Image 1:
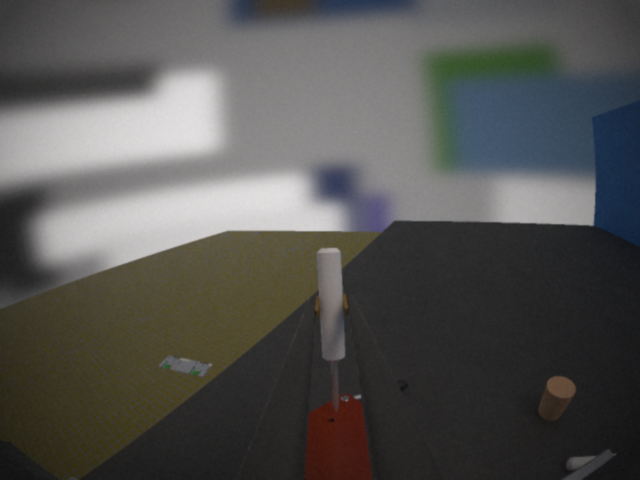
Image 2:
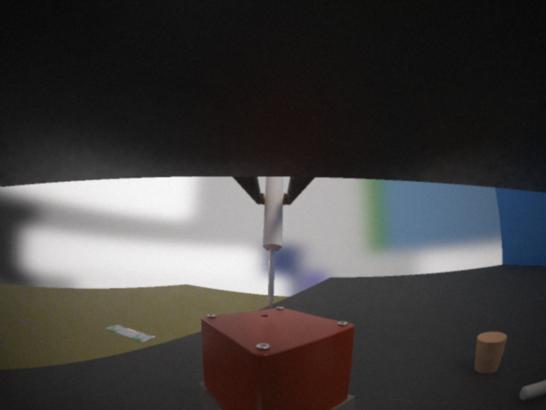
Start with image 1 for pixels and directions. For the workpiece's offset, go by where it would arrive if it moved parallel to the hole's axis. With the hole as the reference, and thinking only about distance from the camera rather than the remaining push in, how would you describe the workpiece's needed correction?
Closer to the camera
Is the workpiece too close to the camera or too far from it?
Too far
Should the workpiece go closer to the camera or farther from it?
Closer
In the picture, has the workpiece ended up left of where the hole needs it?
No
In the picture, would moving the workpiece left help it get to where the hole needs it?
Yes
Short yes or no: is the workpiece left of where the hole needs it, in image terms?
No
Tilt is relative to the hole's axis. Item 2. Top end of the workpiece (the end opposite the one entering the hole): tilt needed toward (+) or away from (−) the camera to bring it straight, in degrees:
13°
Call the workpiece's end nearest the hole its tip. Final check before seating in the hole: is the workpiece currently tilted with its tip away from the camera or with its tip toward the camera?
It is tilted with its tip 13° toward the camera.
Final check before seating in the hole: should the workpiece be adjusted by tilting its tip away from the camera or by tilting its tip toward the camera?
It should be adjusted by tilting its tip 13° away from the camera.
